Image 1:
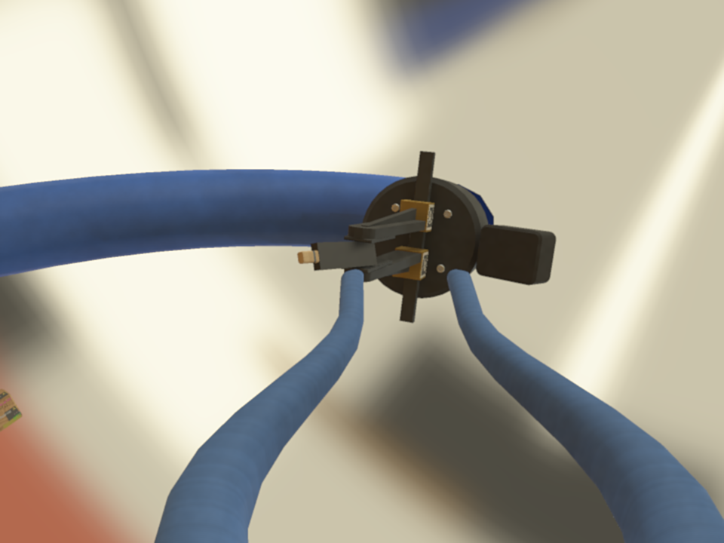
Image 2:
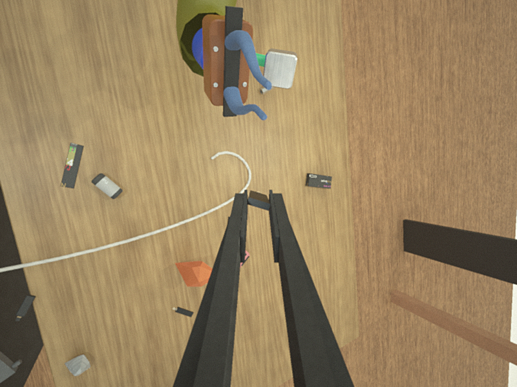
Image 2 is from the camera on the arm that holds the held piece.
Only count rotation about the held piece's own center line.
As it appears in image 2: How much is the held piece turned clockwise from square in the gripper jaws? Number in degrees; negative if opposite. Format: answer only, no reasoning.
17
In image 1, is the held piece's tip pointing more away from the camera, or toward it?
Toward
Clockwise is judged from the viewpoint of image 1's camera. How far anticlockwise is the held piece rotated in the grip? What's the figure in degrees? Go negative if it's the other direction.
17
